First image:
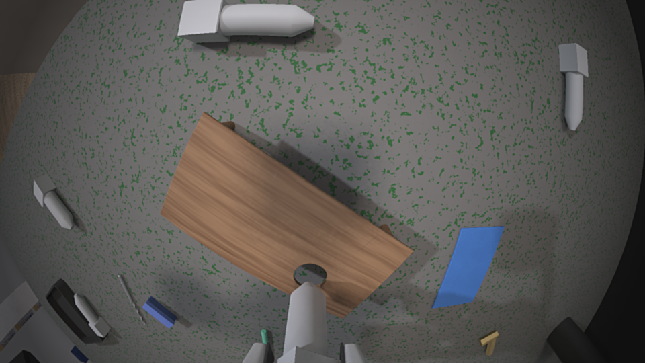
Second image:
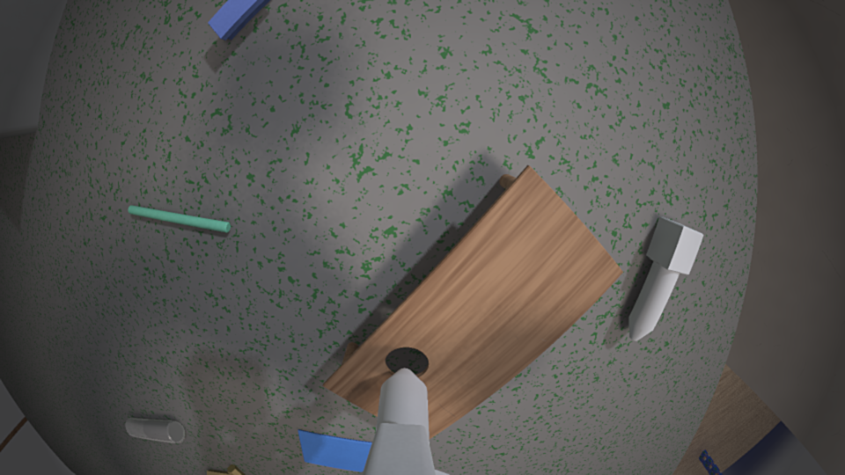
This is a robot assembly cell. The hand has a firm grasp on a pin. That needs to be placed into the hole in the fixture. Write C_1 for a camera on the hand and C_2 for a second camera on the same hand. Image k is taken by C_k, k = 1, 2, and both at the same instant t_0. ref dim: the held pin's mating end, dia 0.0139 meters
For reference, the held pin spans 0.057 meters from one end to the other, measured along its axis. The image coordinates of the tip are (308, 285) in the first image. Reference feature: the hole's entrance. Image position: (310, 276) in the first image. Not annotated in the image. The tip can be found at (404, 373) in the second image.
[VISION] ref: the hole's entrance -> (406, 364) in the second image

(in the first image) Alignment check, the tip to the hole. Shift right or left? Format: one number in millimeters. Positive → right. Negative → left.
+0.5

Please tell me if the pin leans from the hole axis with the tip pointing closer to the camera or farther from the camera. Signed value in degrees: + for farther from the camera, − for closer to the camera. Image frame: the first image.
0

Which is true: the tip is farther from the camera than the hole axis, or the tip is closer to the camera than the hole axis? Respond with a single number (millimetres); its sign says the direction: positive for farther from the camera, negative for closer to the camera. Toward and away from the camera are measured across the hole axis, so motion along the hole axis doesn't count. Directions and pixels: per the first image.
+0.6

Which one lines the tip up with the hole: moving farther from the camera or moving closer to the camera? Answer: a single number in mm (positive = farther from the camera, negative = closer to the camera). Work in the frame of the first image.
-0.6
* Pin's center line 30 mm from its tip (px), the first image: (305, 344)
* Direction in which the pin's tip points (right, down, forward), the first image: [-0.01, -0.31, 0.95]
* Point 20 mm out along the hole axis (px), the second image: (405, 408)
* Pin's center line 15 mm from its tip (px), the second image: (403, 408)
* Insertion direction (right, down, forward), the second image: [-0.02, -0.31, 0.95]
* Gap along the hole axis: 5.4 mm
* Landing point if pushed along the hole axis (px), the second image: (405, 362)
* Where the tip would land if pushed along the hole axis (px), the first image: (309, 277)
